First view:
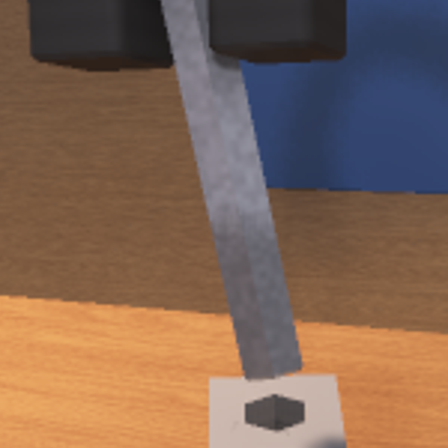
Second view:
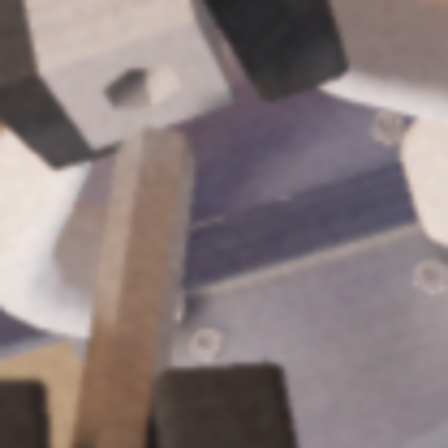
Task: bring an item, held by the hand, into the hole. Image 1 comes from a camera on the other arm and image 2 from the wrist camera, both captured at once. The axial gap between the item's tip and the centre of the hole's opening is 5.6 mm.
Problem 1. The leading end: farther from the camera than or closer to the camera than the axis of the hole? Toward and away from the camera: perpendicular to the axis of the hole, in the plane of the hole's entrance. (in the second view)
farther
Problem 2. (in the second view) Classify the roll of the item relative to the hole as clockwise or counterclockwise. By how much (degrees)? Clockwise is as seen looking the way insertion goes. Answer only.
counterclockwise, 1°
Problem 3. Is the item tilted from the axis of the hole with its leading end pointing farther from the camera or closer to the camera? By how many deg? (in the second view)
farther, 20°
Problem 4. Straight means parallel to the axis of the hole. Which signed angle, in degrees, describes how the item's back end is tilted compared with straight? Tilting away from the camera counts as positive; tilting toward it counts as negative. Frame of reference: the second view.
-20°
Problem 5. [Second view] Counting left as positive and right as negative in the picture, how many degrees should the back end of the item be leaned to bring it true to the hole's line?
-14°
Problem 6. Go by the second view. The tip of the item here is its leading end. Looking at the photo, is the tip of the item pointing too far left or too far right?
It's pointing too far right.
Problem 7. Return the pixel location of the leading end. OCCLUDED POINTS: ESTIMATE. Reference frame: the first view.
(274, 373)
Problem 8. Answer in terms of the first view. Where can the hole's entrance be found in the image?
(275, 412)
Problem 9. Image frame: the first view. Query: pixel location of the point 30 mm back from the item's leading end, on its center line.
(209, 69)
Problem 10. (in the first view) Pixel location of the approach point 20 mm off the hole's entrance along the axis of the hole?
(273, 236)
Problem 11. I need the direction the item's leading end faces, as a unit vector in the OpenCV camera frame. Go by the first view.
[0.21, 0.95, 0.24]
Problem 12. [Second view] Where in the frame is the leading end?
(157, 150)
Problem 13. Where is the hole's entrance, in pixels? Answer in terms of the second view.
(141, 88)
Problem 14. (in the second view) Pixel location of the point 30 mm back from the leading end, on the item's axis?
(120, 413)
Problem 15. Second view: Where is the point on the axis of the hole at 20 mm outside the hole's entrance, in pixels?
(186, 287)
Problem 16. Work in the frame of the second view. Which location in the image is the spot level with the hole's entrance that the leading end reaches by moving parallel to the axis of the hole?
(145, 96)
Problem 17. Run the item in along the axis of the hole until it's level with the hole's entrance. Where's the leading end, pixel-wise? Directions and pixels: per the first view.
(275, 420)
